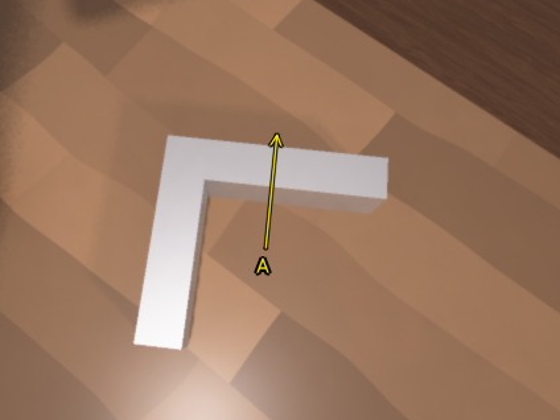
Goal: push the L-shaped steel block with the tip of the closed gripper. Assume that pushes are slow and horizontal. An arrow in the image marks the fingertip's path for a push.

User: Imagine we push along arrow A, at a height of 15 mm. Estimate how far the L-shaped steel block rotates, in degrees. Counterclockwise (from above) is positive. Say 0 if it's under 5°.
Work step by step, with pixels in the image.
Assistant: The push goes from (265, 248) to (277, 135).
In the image, it goes mostly up.
The center of mass is at (232, 211).
The push's line passes right of the center of mass.
Pushing up, right of the center of mass, turns it counterclockwise.
Answer: 26
